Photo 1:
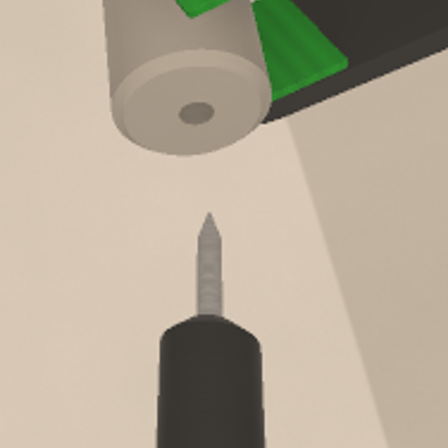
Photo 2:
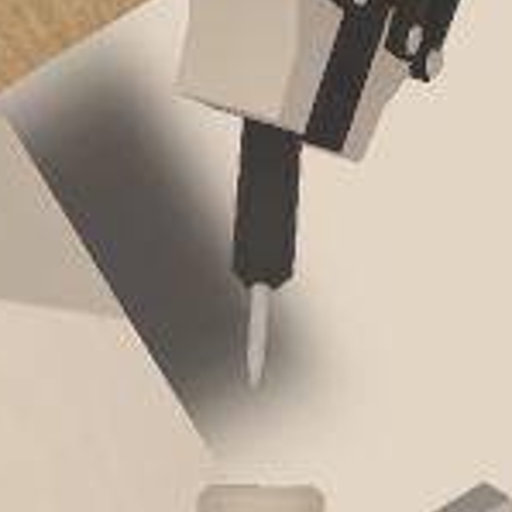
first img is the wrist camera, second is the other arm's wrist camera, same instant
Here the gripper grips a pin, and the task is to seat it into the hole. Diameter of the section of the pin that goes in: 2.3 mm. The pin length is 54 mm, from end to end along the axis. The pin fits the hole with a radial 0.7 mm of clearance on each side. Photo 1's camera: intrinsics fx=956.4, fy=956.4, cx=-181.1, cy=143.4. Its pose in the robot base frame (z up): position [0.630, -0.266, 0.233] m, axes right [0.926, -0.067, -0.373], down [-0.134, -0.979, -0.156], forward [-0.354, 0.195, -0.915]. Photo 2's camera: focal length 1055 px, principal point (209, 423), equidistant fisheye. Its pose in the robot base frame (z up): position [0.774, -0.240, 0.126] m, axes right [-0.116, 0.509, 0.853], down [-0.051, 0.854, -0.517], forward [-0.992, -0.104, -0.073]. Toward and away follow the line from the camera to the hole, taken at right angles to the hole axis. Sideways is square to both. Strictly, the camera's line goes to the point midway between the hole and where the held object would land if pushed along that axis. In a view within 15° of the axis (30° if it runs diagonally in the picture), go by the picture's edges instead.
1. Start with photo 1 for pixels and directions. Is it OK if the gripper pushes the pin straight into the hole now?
Not yet. Swing the pin's tail end 6 deg right and 3 deg to the far side, pivoting on its tip. Move the pin 1.3 mm to the near side. Then guide it straight in.
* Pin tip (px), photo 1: (209, 213)
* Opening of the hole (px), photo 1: (196, 113)
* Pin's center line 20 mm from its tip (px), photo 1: (209, 380)
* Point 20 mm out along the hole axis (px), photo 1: (219, 257)
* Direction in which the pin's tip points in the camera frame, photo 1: [0.26, -0.72, 0.64]
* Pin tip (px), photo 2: (253, 387)
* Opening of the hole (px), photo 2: (260, 485)
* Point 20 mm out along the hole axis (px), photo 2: (264, 338)
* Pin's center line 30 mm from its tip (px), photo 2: (268, 182)
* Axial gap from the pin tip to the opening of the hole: 13.3 mm
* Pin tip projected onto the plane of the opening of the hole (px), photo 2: (251, 485)
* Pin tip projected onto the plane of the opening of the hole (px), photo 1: (194, 121)
